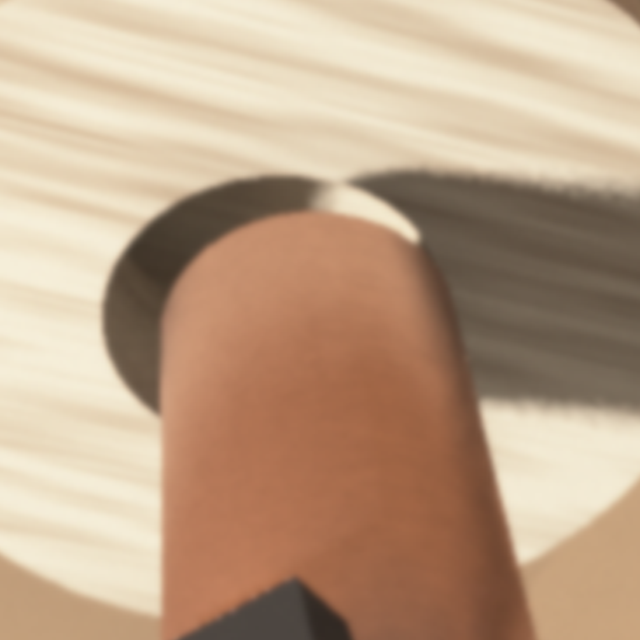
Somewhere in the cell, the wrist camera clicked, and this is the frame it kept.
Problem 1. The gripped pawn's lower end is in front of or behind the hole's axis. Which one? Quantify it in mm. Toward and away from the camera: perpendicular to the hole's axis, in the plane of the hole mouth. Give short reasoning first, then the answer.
Leading end at (307, 330), hole at (271, 320)
Gap along the axis ≈ 6.3 mm
Pushed straight in, it lands at (301, 280)
Its miss has a component of 36.5 px toward the viewer
Scale that way ≈ 10.32 px/mm
Offset = 36.5 / 10.32 = 3.5 mm
So: In front, 3.5 mm
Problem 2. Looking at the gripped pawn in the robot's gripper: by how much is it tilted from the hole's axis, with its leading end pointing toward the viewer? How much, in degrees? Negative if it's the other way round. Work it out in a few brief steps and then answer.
If it were straight, the gripped pawn would be seen about 38° from end-on
It's seen about 38° from end-on
Its rear end leans 38 - 38 = 0°
So: 0
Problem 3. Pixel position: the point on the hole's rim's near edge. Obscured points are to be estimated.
(254, 176)
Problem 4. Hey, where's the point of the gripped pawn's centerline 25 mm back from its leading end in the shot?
(337, 582)
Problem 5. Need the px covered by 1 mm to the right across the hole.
12.8
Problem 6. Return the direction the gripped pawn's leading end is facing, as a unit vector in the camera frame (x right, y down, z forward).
[0.01, -0.64, 0.77]
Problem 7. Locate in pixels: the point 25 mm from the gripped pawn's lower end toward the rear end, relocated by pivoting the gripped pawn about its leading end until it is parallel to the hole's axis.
(337, 582)
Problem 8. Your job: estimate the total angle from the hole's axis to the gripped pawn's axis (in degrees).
0°
